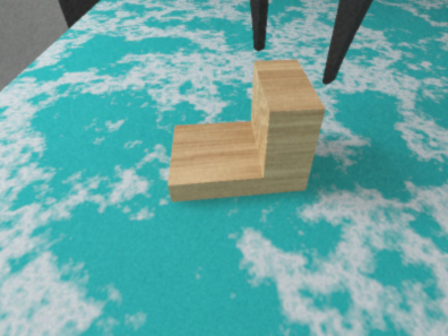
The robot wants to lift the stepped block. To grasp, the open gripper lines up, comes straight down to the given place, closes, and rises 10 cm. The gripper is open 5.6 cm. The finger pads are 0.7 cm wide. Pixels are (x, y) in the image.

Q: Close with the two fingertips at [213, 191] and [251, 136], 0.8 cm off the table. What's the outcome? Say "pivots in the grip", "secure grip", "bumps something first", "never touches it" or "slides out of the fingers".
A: bumps something first
